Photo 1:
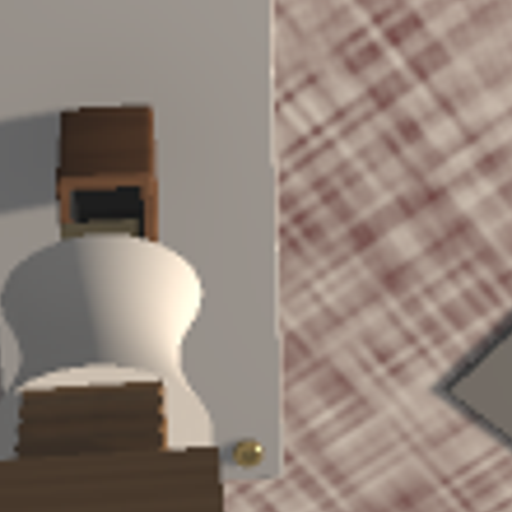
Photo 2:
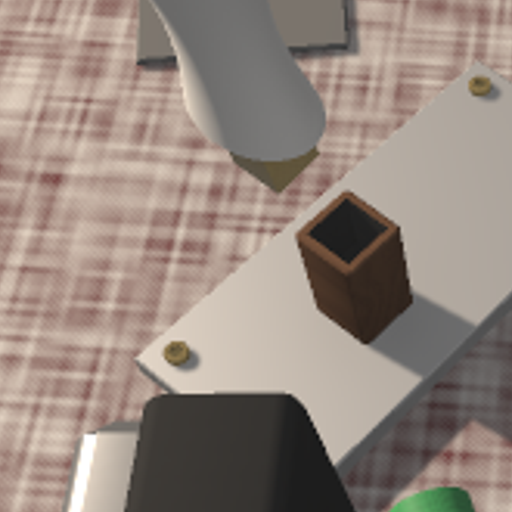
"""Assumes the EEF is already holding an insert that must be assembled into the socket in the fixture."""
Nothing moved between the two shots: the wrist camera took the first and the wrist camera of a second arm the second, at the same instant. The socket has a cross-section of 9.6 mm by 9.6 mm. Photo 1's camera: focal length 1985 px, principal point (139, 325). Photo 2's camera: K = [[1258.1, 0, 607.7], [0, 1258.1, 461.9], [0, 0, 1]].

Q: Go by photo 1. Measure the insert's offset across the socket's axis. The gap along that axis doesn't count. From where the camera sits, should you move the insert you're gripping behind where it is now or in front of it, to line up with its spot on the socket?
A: Behind

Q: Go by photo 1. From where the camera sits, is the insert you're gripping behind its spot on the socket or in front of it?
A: In front

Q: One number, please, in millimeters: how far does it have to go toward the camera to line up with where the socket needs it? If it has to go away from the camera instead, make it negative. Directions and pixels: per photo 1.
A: -8.9 mm

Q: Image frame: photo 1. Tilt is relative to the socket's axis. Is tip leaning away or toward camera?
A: away
